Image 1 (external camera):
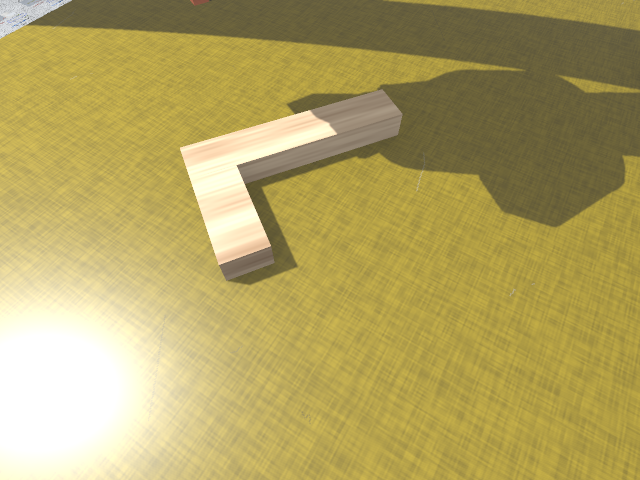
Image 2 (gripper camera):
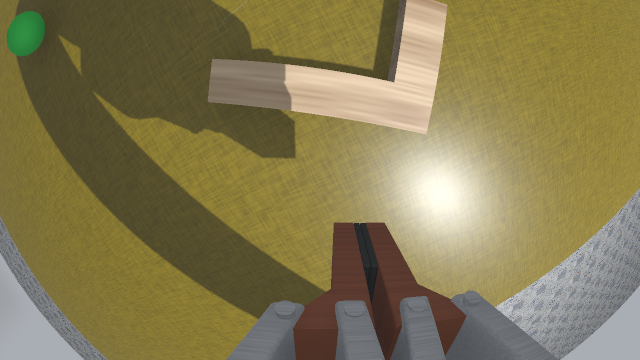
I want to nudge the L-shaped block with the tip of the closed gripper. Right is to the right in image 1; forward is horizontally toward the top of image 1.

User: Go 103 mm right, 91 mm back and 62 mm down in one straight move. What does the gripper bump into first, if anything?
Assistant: Nothing
